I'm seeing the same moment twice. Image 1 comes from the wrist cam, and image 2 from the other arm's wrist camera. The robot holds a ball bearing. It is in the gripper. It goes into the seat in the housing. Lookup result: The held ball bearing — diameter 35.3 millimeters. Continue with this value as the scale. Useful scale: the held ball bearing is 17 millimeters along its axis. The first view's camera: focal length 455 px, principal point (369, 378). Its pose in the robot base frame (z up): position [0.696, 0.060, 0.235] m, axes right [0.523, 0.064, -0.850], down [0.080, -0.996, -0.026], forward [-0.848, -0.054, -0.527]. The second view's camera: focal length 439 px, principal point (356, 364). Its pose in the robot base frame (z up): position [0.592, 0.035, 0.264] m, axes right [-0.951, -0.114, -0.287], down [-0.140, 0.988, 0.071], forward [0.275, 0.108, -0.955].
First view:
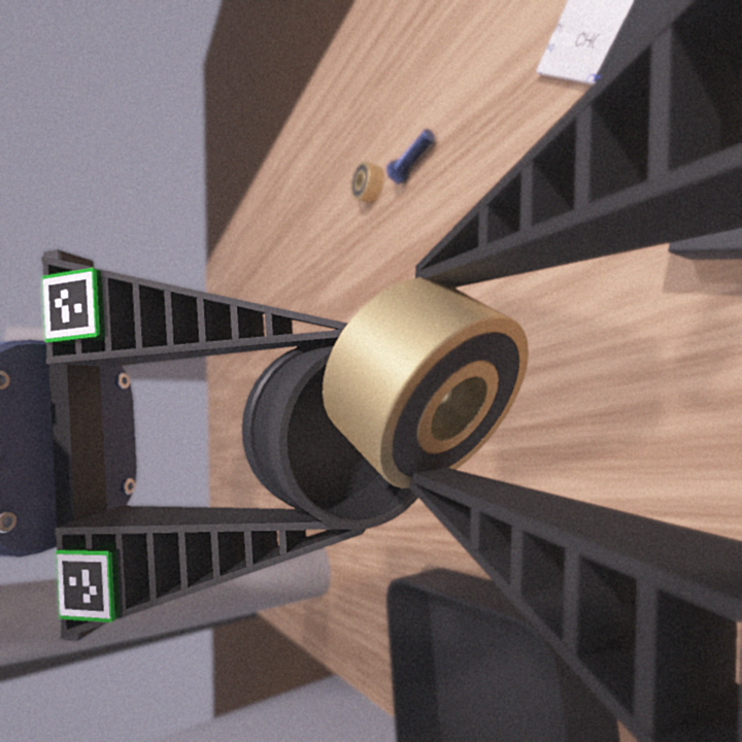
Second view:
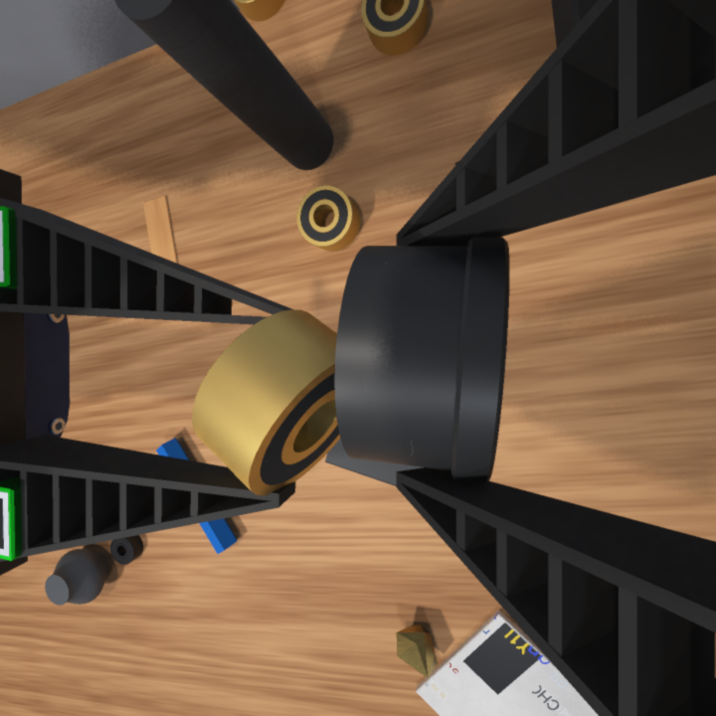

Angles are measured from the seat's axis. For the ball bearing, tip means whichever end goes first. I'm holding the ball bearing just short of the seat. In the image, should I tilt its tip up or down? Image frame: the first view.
Down
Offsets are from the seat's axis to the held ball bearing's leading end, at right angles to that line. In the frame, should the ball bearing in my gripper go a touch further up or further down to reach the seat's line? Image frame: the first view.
down
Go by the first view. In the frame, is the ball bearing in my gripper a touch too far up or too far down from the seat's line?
up
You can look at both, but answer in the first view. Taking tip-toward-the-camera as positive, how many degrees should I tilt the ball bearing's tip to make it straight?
-16 degrees
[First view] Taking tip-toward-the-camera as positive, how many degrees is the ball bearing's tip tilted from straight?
16 degrees
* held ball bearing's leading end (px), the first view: (399, 362)
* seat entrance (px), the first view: (369, 436)
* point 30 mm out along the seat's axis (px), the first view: (462, 459)
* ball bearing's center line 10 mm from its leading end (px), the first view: (433, 389)
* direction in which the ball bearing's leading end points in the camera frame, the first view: [-0.58, -0.51, 0.64]
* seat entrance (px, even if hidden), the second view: (365, 353)
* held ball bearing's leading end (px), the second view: (317, 426)
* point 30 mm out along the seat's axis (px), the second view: (226, 343)
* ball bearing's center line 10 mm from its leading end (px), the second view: (283, 397)
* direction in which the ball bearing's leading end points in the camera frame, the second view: [0.74, 0.56, -0.36]
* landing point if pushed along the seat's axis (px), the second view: (362, 431)
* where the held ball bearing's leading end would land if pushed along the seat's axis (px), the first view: (375, 363)
